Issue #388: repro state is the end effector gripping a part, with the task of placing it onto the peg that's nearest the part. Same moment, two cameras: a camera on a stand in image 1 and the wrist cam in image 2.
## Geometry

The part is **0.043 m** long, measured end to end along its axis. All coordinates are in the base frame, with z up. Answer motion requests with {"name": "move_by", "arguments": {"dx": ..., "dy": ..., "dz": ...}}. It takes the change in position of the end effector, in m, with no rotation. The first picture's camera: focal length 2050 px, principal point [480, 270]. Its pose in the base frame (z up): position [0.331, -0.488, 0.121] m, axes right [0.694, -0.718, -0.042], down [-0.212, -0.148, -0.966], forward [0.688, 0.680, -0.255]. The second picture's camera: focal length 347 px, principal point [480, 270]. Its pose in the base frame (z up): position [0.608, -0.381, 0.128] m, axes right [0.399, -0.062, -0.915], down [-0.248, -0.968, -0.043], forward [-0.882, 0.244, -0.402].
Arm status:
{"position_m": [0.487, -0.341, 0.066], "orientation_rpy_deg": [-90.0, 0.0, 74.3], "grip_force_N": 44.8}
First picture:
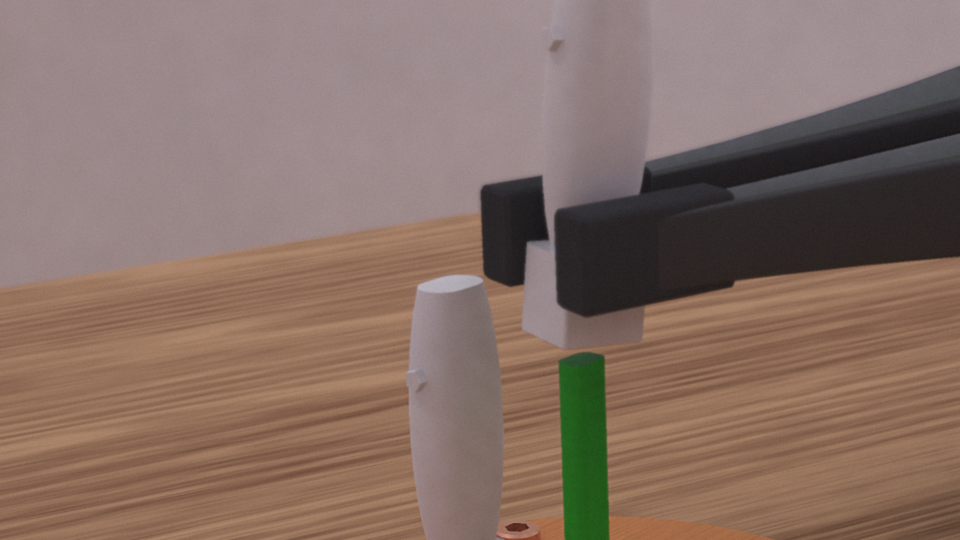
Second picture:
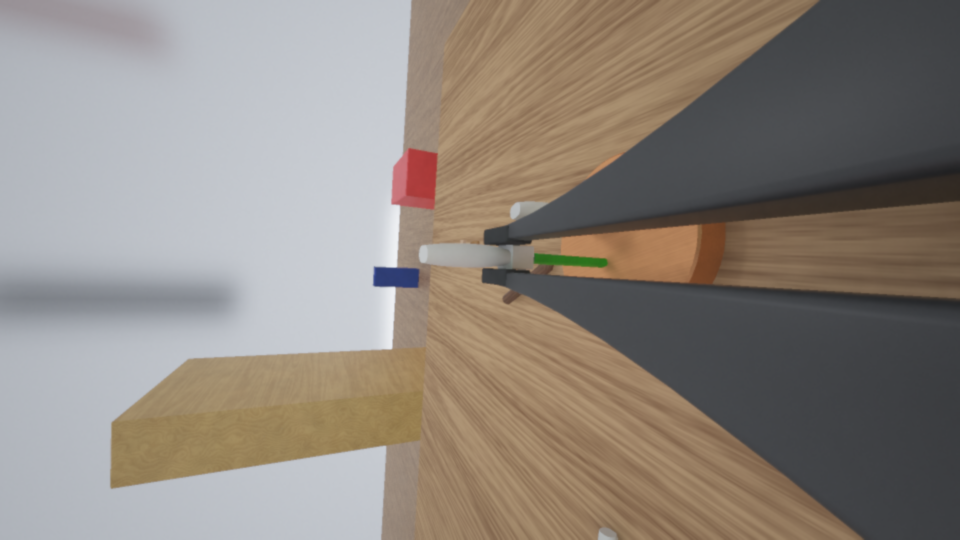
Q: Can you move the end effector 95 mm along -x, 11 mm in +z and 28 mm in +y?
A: {"name": "move_by", "arguments": {"dx": -0.095, "dy": 0.028, "dz": 0.011}}
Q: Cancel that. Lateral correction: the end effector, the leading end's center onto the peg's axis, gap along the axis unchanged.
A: {"name": "move_by", "arguments": {"dx": 0.000, "dy": 0.000, "dz": 0.000}}
